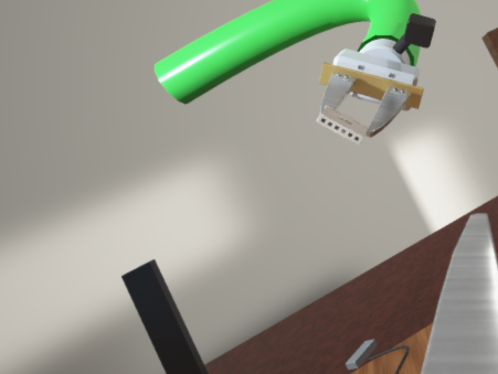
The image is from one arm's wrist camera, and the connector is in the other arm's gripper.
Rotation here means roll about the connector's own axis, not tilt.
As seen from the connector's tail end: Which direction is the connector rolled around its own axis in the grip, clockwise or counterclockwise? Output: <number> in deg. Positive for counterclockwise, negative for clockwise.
16
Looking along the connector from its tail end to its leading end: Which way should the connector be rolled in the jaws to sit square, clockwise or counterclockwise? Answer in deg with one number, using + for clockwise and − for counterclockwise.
16
